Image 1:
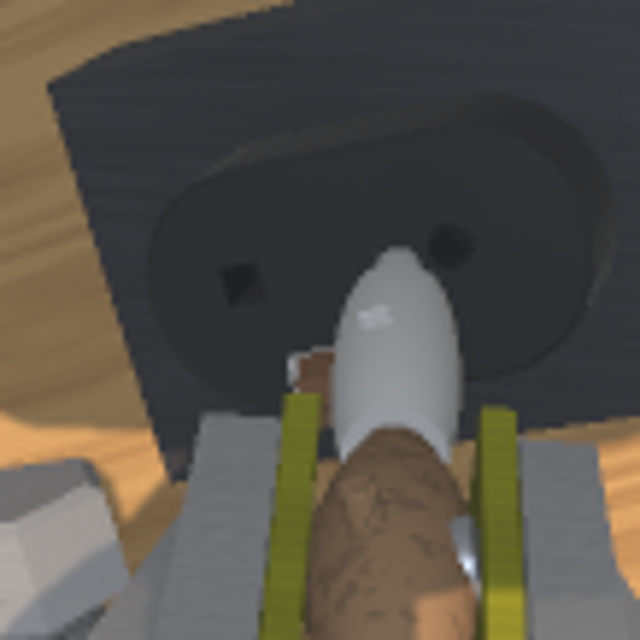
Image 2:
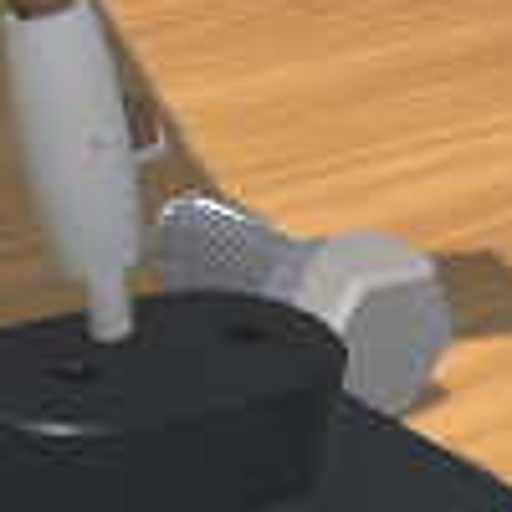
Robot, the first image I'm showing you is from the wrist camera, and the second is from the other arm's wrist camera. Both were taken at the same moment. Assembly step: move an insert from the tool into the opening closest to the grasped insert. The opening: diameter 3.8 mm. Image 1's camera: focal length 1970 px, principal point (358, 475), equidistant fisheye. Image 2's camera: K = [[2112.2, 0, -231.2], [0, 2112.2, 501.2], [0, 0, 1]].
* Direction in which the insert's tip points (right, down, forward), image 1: [0.03, -0.53, 0.85]
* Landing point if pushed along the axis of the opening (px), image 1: (409, 256)
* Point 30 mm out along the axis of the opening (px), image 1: (338, 383)
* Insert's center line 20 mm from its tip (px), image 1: (395, 395)
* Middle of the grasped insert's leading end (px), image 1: (398, 268)
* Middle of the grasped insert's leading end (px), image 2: (113, 332)
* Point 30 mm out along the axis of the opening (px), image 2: (111, 23)
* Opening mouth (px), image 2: (76, 374)
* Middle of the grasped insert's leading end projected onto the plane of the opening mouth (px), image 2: (109, 366)
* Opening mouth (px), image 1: (450, 247)
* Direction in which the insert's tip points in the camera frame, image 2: [0.26, 0.87, 0.41]
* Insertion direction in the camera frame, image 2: [-0.02, 0.87, 0.49]
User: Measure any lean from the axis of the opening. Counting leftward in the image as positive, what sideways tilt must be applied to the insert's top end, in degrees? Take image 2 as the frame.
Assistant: -17°
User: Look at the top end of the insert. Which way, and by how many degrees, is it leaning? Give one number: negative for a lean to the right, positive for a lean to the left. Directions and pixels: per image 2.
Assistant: +17°
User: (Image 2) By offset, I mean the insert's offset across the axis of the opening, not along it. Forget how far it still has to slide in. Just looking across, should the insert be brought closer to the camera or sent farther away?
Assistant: closer
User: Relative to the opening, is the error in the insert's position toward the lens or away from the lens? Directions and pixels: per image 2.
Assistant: Away from the lens
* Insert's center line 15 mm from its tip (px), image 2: (77, 164)
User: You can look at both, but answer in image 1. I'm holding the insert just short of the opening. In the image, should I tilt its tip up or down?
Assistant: Down
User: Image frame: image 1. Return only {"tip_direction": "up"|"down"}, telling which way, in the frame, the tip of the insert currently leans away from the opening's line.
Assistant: {"tip_direction": "up"}
